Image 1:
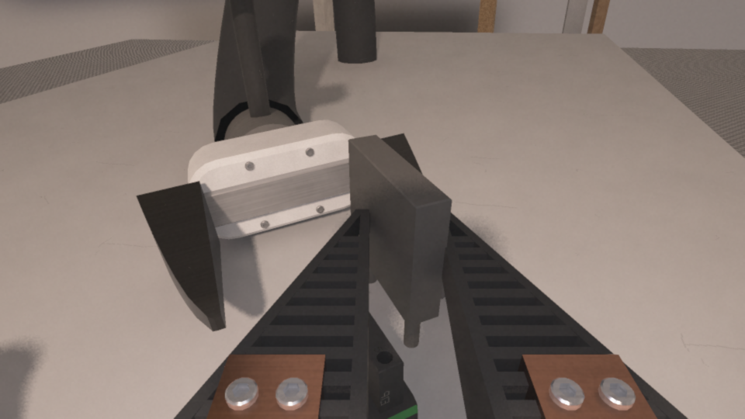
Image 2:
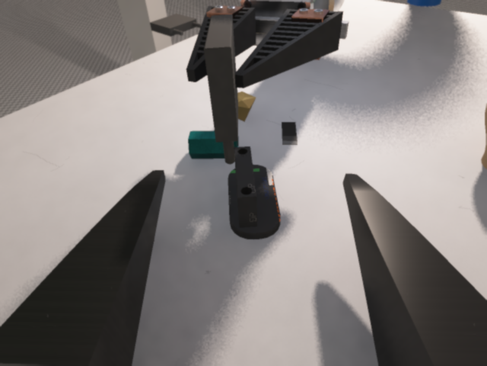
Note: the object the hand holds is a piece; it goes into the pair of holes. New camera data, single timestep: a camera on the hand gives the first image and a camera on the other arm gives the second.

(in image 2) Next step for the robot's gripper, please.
Turn the piece 2° anticlockwise, as seen from its tail end. Move the piece 6 mm to the right and 8 mm toward the viewer. Then guide it straight in.
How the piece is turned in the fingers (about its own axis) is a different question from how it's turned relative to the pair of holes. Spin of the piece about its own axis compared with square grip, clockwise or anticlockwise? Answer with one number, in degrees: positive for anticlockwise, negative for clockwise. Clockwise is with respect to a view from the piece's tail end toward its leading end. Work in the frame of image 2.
24
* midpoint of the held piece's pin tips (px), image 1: (389, 309)
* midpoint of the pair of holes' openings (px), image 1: (364, 325)
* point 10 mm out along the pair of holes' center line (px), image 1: (363, 305)
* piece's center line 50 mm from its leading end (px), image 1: (392, 184)
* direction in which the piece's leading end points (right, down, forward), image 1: [0.00, 0.85, 0.53]
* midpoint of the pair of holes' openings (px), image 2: (244, 169)
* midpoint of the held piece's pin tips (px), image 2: (230, 143)
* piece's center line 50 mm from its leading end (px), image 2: (221, 45)
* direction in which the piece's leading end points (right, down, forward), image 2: [0.06, 0.75, 0.66]
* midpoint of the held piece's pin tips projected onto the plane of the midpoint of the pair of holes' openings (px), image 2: (232, 161)
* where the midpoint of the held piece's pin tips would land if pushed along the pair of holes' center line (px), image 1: (389, 333)
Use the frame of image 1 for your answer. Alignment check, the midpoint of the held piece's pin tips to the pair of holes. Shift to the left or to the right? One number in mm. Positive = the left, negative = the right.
9
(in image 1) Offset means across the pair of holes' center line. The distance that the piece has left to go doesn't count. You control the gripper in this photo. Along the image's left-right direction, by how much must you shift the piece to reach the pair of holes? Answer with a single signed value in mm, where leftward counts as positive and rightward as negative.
+9 mm
